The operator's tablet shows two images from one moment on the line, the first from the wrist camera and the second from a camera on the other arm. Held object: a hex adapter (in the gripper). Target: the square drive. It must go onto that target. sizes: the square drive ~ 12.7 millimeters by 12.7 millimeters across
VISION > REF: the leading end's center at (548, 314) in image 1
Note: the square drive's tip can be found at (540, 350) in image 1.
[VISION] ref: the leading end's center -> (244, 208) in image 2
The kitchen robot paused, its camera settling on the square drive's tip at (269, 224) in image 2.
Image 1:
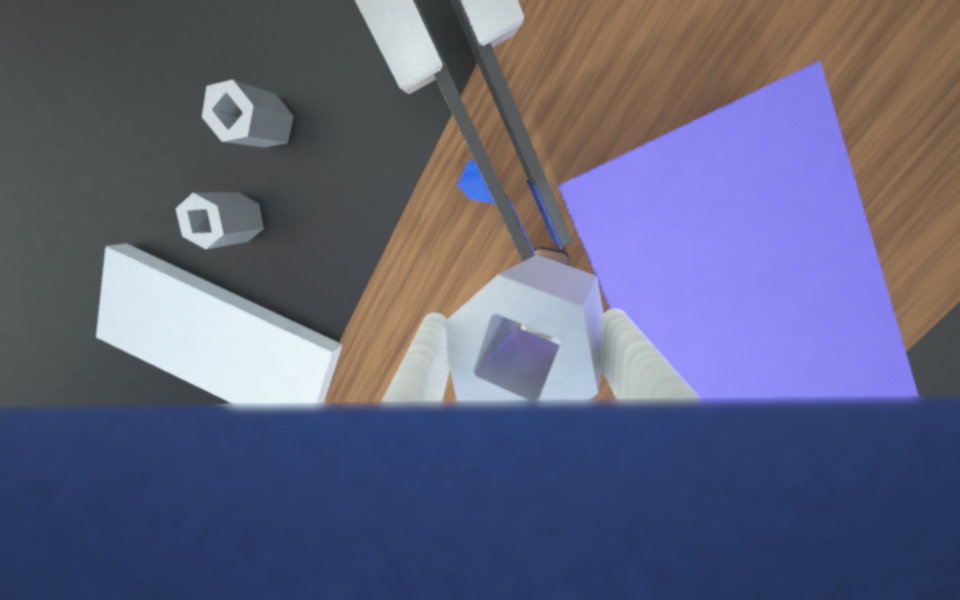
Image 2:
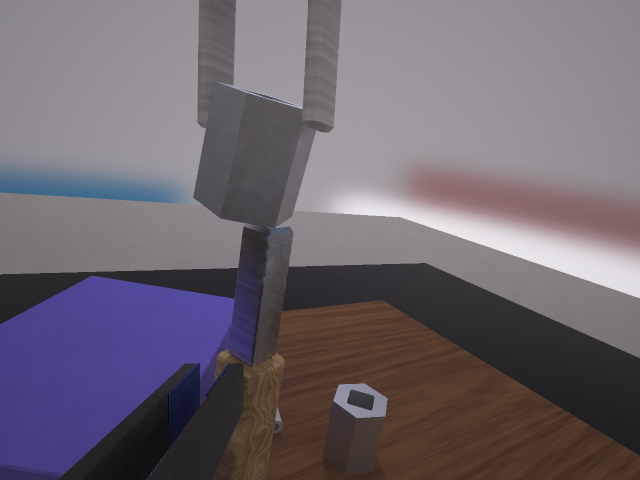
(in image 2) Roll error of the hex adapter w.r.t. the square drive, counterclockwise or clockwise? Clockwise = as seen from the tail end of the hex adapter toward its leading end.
Clockwise
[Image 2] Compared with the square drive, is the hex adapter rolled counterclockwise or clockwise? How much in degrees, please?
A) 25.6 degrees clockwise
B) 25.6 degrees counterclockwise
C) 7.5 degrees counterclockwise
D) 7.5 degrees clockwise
D
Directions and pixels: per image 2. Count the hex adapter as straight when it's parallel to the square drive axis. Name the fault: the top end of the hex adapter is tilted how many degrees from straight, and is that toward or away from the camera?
7.4 degrees toward the camera
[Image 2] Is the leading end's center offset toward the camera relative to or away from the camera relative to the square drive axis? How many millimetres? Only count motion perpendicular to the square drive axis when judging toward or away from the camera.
Toward, 9 mm
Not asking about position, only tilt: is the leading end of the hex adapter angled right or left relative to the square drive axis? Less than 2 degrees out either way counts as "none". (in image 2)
Left
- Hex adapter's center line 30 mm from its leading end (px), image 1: (519, 352)
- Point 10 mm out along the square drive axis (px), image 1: (538, 364)
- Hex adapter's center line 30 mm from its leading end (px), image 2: (267, 110)
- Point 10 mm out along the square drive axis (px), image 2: (273, 195)
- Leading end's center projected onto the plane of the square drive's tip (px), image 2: (242, 226)
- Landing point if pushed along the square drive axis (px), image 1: (548, 307)
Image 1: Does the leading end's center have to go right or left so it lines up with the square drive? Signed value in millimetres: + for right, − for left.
-1
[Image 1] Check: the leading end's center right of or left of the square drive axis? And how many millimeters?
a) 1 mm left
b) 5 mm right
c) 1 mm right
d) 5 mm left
c
